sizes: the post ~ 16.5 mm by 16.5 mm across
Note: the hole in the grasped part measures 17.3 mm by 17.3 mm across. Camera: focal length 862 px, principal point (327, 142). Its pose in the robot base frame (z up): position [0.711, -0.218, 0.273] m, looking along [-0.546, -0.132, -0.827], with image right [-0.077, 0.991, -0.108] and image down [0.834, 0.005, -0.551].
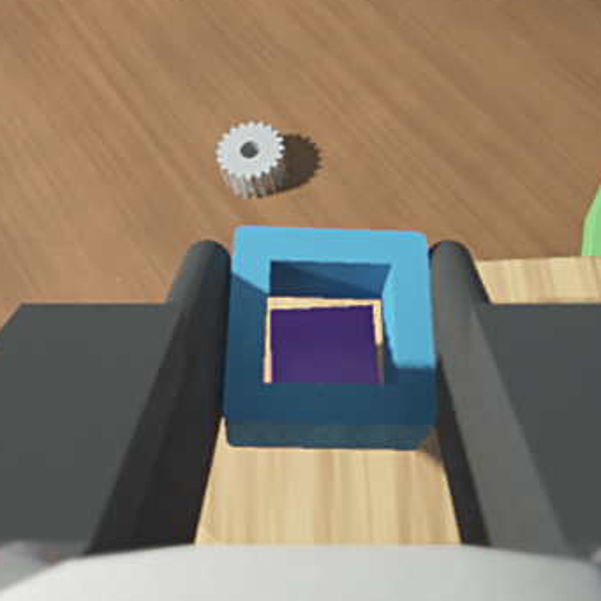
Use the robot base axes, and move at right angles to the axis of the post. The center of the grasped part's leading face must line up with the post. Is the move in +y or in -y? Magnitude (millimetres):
-y, 0.2 mm
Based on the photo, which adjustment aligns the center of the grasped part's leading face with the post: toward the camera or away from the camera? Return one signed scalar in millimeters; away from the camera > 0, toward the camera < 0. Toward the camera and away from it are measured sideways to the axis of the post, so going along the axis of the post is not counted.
1.2
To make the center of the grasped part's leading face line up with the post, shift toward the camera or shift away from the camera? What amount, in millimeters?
away, 1.2 mm
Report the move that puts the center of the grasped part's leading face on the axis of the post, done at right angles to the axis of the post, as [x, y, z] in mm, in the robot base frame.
[-1.2, -0.2, 0.0]
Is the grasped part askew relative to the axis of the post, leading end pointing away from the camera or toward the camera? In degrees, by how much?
away, 1°
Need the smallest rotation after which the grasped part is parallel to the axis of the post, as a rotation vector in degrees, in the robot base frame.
[4, -1, 0]
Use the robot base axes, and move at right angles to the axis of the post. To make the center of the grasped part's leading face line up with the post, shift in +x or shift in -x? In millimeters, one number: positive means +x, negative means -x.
-1.2
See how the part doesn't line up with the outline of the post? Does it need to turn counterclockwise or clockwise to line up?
counterclockwise
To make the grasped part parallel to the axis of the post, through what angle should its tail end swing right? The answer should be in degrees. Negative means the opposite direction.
-4
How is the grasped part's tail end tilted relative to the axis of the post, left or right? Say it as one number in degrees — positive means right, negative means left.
4
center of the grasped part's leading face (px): (324, 353)
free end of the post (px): (323, 356)
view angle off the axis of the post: 20°
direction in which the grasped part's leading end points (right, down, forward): [-0.07, 0.54, 0.84]
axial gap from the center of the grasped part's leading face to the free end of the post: 4.6 mm
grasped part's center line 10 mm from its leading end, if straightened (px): (324, 328)
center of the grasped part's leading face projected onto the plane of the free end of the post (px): (324, 364)
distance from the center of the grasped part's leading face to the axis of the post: 1.2 mm
